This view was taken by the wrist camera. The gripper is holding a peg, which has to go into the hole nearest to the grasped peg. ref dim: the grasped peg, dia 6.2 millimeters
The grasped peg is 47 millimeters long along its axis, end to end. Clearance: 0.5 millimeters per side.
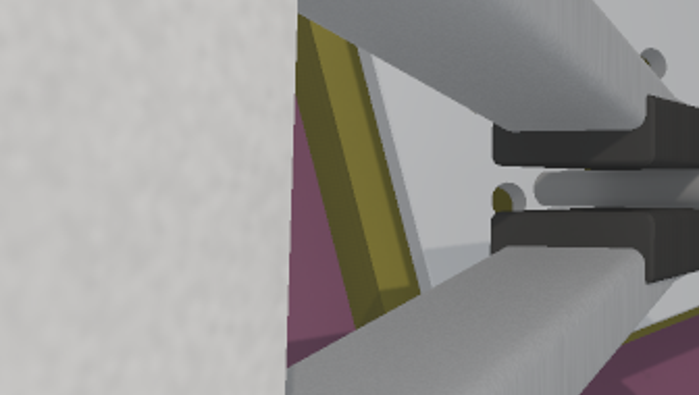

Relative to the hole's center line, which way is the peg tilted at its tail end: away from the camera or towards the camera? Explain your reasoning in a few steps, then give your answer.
Tip at (546, 188)
30 mm back along its center line: (676, 188)
If it were straight, that would be at (639, 160)
The difference has a component of 32.5 px away from the camera
At about 5.16 px/mm, that's 32.5 / 5.16 = 6.3 mm
Its tail end leans asin(6.3 / 30) = 12° that way, so its tip points towards the camera
Answer: away

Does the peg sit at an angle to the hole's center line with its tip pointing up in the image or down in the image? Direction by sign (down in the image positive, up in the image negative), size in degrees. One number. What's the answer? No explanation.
-12

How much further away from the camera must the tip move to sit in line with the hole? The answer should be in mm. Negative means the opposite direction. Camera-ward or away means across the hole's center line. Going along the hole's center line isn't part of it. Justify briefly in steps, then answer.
Tip at (546, 188), hole at (509, 201)
Gap along the axis ≈ 16.6 mm
Pushed straight in, it lands at (504, 201)
Its miss has a component of 4.3 px towards the camera
Scale that way ≈ 4.78 px/mm
Offset = 4.3 / 4.78 = 0.9 mm
Answer: +0.9
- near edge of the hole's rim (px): (492, 206)
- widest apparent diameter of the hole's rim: 38 px
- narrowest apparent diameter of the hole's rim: 34 px
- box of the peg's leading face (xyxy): [533, 171, 559, 206]
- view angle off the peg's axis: 43 degrees
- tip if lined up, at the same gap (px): (551, 188)
